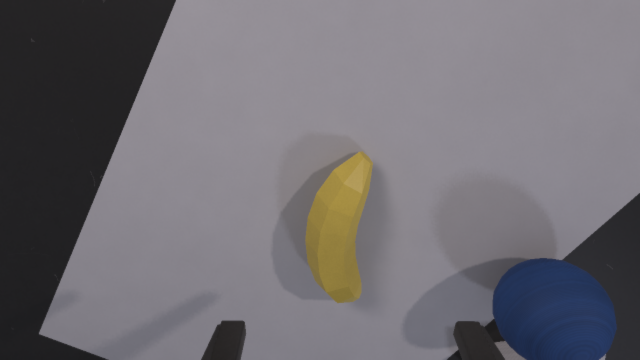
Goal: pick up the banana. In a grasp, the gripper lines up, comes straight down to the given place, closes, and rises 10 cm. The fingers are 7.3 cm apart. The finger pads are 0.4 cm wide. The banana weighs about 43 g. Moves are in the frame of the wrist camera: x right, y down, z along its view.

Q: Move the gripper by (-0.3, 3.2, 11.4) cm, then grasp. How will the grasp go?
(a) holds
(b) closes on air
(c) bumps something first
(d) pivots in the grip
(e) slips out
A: b

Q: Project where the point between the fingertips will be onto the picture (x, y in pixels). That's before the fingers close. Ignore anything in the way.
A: (331, 309)

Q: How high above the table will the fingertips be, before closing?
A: 1.5 cm

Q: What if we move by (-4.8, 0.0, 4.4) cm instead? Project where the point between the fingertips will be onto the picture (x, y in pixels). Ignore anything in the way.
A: (239, 291)

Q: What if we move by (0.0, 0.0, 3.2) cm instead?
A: (344, 299)
